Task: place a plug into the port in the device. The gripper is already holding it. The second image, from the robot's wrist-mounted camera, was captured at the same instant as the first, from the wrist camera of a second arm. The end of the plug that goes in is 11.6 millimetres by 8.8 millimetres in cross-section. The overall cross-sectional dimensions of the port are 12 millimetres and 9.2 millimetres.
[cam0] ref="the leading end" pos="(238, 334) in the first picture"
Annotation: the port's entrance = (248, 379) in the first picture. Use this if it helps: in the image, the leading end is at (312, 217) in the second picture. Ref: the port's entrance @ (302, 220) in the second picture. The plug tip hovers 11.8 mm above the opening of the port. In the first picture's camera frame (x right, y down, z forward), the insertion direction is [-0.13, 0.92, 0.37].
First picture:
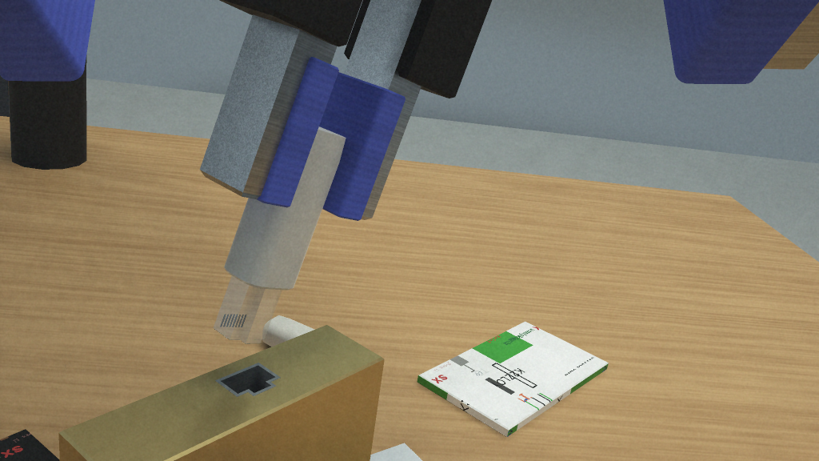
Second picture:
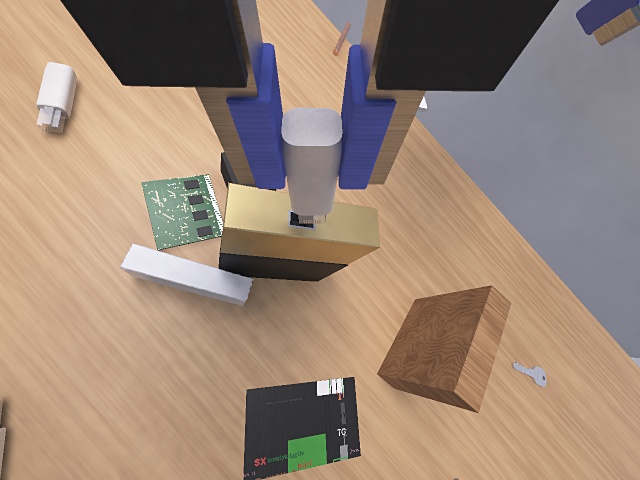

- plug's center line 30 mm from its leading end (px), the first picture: (278, 222)
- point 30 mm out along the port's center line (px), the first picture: (255, 272)
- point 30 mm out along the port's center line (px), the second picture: (323, 191)
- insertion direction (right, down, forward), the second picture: [-0.35, 0.31, 0.88]
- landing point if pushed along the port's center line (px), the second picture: (304, 226)
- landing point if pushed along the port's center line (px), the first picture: (236, 375)
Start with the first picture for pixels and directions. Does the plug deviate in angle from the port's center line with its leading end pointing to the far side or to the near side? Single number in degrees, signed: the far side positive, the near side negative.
-11
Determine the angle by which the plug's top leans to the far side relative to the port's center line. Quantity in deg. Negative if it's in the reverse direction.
11
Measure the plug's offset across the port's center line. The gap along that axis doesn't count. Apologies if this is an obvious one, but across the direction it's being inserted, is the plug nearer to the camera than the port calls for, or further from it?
further
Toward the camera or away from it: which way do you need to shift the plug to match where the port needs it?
Toward
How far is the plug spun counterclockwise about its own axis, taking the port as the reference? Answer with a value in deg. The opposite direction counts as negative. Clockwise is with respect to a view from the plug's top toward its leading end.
0
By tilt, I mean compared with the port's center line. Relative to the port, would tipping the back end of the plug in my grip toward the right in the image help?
No
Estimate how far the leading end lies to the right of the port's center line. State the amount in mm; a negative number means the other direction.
-3.1
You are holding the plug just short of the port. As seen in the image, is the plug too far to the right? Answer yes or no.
No
